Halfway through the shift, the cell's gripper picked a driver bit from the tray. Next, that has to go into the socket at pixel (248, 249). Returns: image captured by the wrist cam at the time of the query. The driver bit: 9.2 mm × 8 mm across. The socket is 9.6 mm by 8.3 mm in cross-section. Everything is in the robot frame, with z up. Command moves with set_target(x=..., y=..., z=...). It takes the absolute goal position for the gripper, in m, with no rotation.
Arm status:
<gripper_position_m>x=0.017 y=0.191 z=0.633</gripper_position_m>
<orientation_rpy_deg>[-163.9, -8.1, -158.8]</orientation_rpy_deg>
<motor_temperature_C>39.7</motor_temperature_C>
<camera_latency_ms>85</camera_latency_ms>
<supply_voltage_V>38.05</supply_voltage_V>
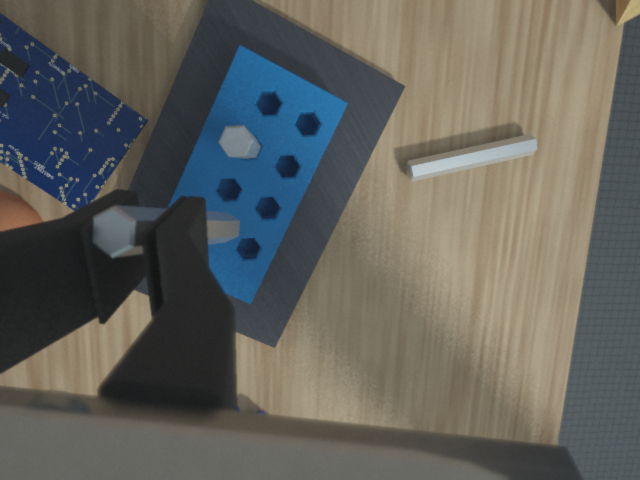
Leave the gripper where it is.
set_target(x=0.017, y=0.191, z=0.633)
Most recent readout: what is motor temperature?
39.7 C
